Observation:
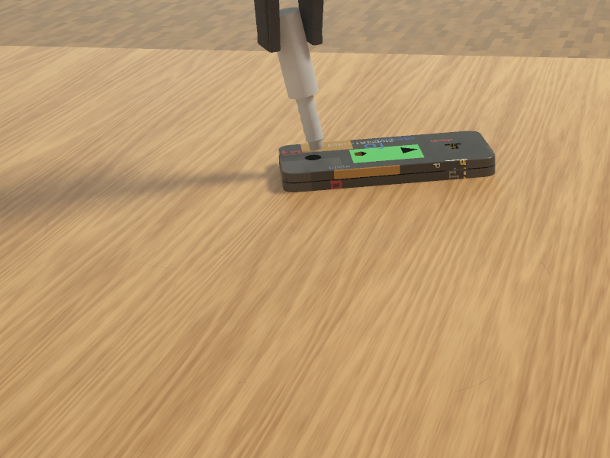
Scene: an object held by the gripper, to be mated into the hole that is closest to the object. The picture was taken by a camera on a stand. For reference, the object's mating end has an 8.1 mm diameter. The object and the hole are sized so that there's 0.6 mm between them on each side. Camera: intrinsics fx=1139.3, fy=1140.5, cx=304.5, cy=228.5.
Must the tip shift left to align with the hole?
Yes
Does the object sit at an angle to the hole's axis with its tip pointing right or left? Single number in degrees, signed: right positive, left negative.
10.1
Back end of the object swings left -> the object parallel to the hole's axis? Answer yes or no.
No
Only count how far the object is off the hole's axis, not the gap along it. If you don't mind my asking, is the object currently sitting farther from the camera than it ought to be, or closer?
farther
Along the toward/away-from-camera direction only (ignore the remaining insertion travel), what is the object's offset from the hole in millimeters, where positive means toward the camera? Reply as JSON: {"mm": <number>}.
{"mm": -7.4}
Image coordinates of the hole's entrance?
[313, 157]
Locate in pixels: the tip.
[316, 147]
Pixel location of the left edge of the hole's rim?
[304, 157]
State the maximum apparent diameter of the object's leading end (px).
14 px
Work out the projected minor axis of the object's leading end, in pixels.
4 px
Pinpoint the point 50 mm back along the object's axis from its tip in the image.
[295, 62]
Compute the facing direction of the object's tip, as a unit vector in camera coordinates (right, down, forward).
[0.23, 0.89, 0.38]
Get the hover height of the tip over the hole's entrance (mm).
3.1 mm
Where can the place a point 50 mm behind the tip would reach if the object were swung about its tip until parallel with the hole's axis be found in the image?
[311, 60]
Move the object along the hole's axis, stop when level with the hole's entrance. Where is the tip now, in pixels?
[317, 152]
